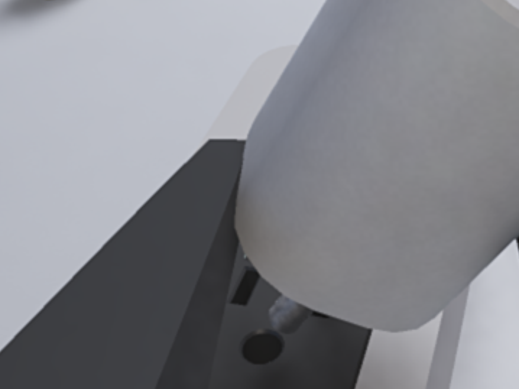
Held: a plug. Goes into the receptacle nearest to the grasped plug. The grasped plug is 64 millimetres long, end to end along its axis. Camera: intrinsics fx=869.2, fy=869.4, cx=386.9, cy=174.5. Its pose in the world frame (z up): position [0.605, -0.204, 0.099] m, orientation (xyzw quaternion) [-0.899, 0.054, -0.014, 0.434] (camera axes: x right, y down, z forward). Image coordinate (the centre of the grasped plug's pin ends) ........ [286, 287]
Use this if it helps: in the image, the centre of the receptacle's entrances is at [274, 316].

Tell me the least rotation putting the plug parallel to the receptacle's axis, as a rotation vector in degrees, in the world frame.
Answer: [-10, -30, 0]
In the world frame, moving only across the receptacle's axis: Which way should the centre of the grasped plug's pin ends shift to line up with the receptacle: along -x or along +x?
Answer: -x
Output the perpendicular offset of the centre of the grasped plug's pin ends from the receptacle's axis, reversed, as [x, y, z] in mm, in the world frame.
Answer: [-2.3, -0.6, 0.0]
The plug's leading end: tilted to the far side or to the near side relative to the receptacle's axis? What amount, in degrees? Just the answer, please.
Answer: far side, 13°
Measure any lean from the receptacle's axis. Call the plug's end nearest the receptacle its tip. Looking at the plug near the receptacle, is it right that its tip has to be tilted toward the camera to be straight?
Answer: Yes
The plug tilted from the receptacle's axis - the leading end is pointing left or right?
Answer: left
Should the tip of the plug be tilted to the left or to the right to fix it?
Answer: The tip should be tilted to the right.
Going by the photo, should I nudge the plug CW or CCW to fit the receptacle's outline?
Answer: Nudge it 13° CW.
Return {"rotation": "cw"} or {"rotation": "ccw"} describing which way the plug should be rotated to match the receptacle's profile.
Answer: {"rotation": "cw"}
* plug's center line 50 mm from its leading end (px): [477, 43]
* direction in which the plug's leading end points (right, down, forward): [-0.49, 0.61, 0.63]
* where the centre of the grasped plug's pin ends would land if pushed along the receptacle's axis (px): [290, 311]
